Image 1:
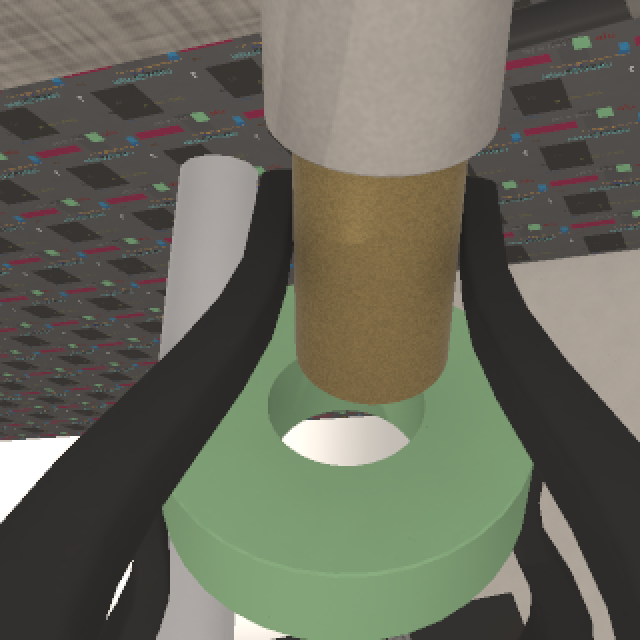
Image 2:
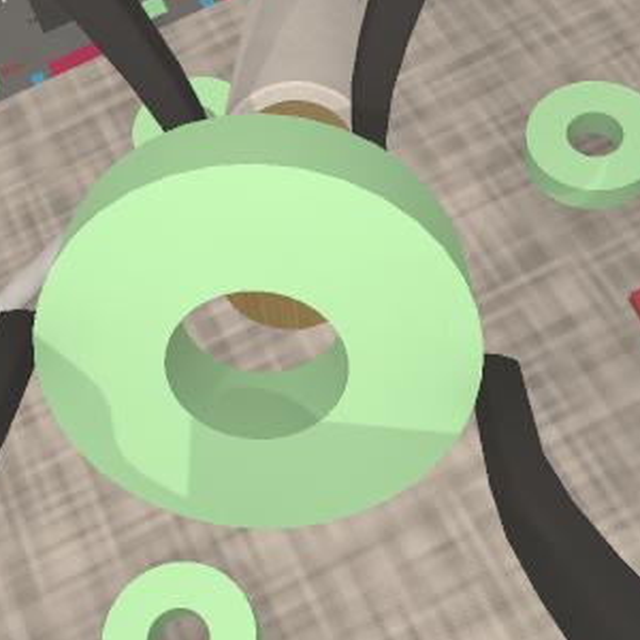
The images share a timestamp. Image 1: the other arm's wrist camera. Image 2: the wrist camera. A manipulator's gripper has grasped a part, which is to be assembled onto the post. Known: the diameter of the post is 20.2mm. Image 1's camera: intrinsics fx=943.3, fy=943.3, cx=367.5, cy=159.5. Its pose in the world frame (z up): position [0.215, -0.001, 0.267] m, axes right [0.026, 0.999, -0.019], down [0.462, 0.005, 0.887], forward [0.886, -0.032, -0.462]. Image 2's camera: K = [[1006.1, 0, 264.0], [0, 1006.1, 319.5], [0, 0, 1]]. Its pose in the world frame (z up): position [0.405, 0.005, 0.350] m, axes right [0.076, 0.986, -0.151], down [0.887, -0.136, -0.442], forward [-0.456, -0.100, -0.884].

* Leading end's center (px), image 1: [346, 401]
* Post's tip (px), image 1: [371, 346]
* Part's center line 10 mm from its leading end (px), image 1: [345, 450]
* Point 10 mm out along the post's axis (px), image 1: [369, 399]
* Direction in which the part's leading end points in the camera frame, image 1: [0.03, -0.84, -0.54]
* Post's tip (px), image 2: [289, 268]
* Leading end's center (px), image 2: [262, 305]
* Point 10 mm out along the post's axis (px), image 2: [287, 308]
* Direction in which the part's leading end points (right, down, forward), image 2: [0.05, -0.56, 0.83]
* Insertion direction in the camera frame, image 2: [0.05, -0.56, 0.83]
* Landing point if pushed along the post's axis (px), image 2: [265, 266]
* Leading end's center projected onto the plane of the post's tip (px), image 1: [347, 349]
